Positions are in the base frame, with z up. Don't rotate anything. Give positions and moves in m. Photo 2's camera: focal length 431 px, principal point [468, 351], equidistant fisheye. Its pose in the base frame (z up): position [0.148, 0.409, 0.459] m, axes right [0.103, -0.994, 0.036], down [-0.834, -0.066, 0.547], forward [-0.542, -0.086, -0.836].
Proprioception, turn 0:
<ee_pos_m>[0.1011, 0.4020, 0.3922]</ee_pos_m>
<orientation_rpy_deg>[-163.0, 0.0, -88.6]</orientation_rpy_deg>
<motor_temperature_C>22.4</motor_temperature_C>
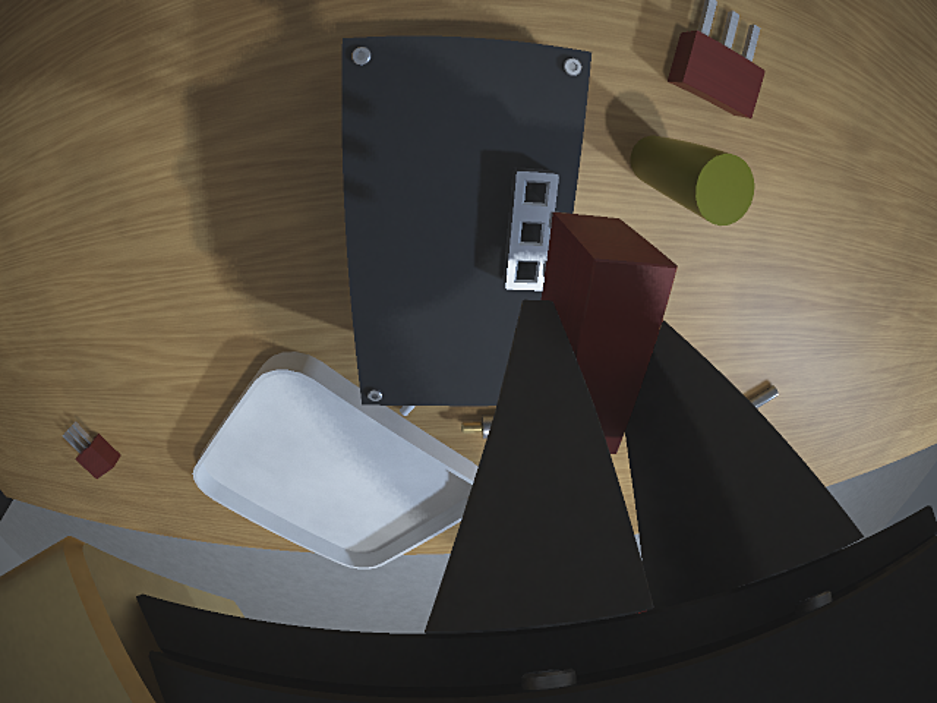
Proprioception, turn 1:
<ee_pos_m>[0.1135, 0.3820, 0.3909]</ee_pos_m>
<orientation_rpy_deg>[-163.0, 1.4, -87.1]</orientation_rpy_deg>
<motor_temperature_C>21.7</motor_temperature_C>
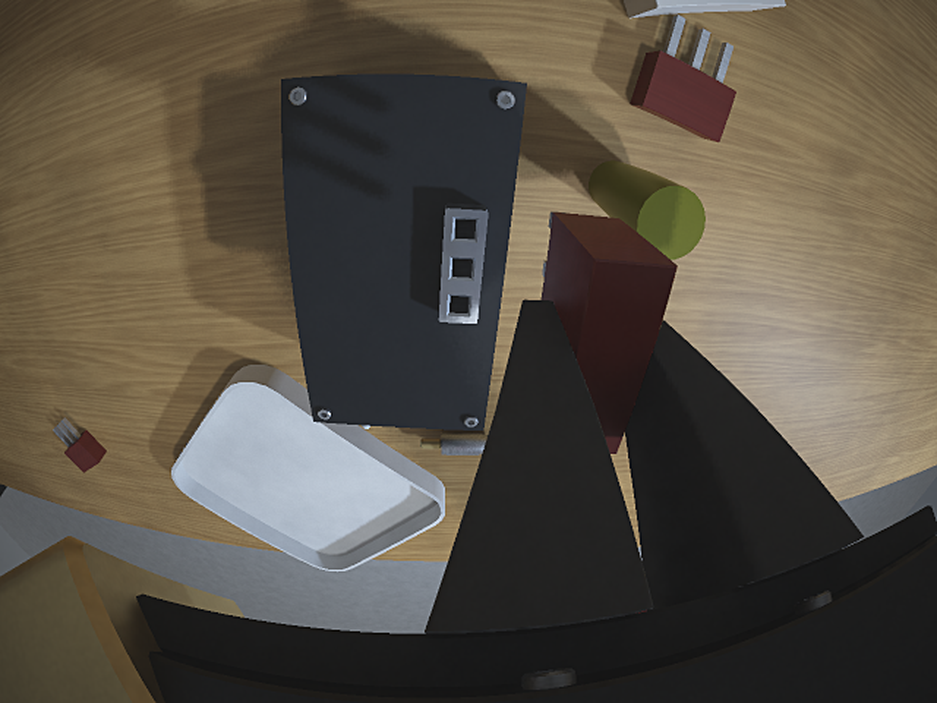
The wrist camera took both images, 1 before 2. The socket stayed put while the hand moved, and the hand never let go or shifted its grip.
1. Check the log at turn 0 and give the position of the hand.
[0.1011, 0.4020, 0.3922]

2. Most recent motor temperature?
21.7 C

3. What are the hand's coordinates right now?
[0.1135, 0.3820, 0.3909]
